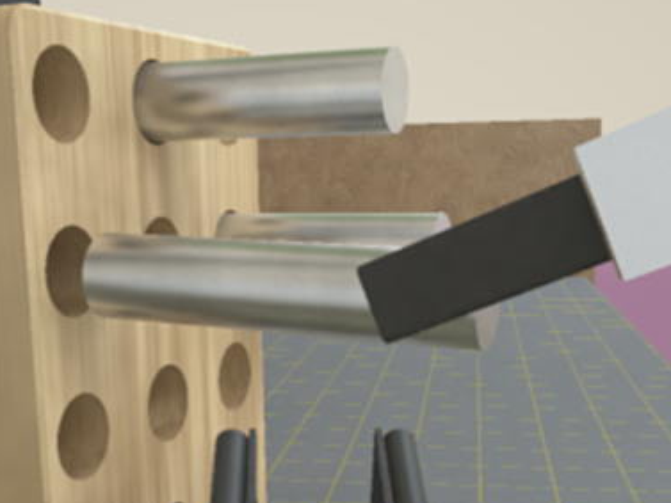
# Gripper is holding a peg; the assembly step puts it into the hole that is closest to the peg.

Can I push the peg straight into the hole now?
Yes. It's lined up and straight, so guide it straight in.
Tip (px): [107, 275]
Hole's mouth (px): [73, 271]
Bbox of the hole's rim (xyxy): [44, 225, 100, 318]
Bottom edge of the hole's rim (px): [73, 318]
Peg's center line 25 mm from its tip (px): [176, 280]
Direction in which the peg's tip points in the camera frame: [-0.91, -0.11, 0.41]
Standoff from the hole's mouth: 12.3 mm
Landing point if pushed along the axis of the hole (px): [74, 274]
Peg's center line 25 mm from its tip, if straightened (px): [176, 277]
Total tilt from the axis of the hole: 2.0 deg
